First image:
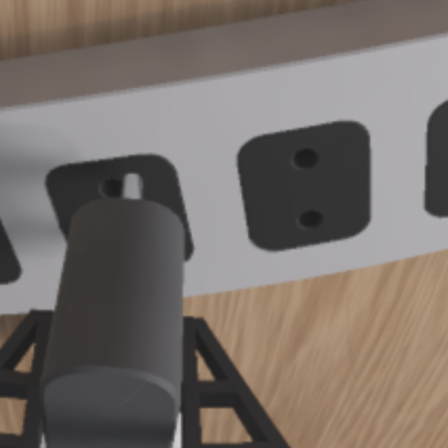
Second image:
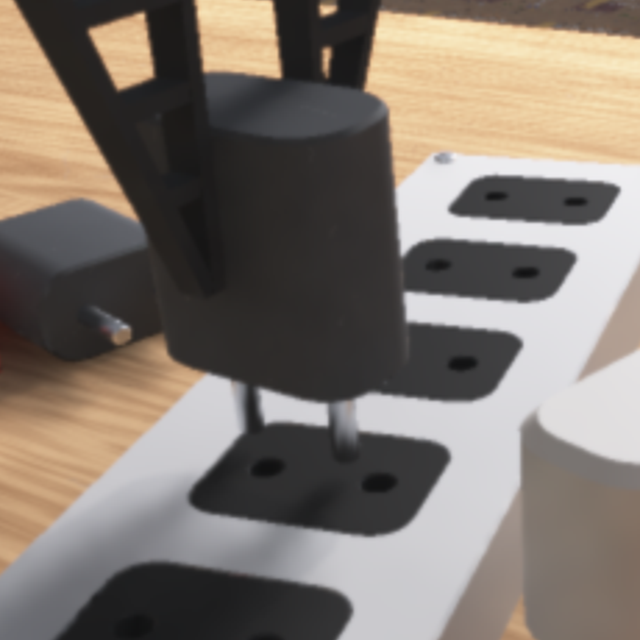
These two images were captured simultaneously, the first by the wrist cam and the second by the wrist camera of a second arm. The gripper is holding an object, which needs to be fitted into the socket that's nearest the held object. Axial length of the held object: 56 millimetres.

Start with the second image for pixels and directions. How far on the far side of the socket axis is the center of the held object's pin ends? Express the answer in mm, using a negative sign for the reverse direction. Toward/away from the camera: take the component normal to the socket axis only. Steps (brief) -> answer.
The second image: tip at (298, 443), socket at (321, 474)
The first image: tip at (130, 211), socket at (121, 219)
Let g be the gap along the axis, d the offset away from the second image's camera, and s the offset to the right in the second image
s ≈ -3.1 mm
In the second image it looks 5.4 mm out along the axis: 0.86 g + 0.51 d = 5.4
In the first image it looks -1.9 mm out along the axis: 0.69 g - 0.47 d + 0.55 s = -1.9
Solving: g = 3.2 mm, d = 5.1 mm
=> 5.1
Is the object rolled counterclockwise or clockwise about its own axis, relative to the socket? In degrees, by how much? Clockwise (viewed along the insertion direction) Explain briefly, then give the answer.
Across its tip, its midline runs from (242, 426) to (357, 461)
Matched to the socket, that would run from (232, 434) to (366, 451)
So it's rolled about 14° clockwise
=> Clockwise, 14°
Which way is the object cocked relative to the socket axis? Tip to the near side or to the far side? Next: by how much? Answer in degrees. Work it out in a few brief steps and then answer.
If it were straight, the object would be seen about 61° from end-on
It's seen about 58° from end-on
Its back end leans 61 - 58 = 3° to the near side, so its tip points to the far side
=> Far side, 3°
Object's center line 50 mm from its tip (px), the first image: (111, 403)
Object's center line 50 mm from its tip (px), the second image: (258, 144)
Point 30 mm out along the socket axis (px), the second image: (304, 300)
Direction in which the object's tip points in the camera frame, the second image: [0.06, 0.86, 0.50]
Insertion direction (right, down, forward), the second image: [0.04, 0.89, 0.46]
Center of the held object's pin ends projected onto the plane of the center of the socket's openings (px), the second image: (300, 460)
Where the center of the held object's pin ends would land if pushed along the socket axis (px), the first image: (131, 202)
